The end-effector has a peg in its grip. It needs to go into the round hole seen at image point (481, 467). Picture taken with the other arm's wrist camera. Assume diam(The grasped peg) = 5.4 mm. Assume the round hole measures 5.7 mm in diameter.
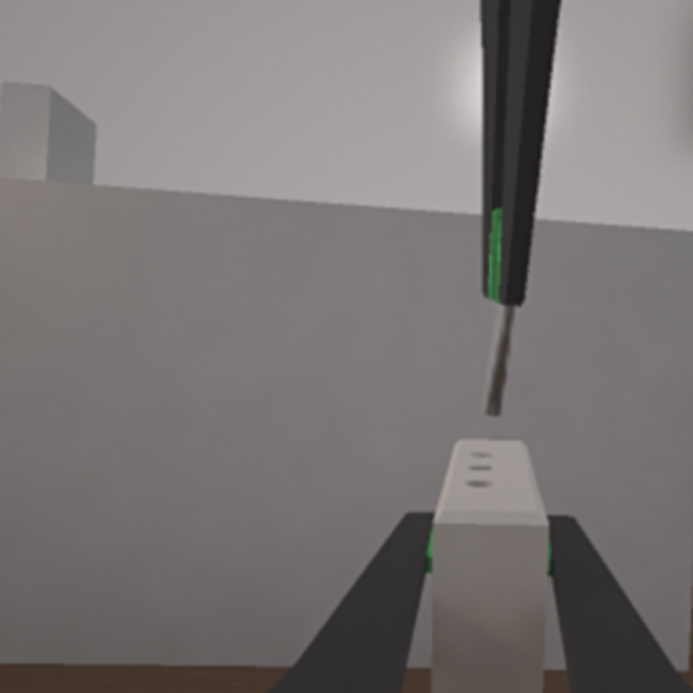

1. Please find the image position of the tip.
[491, 413]

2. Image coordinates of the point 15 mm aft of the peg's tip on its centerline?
[500, 354]

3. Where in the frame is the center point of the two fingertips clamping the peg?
[501, 301]

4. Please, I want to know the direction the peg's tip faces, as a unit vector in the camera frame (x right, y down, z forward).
[-0.16, 0.97, 0.19]

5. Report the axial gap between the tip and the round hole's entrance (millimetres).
11

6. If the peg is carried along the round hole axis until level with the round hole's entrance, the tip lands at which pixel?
[490, 456]

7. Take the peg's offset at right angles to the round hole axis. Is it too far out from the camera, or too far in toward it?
Too far out from the camera, 11 mm.

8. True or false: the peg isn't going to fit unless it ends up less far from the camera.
True

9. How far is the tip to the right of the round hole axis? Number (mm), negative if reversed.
+2

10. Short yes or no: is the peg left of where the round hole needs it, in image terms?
No

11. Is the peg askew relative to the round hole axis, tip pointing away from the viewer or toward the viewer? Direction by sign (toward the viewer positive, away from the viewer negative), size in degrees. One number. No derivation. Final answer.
-3

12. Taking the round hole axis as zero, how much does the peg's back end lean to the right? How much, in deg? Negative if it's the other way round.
+8

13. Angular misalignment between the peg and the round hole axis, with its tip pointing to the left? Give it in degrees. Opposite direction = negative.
+8
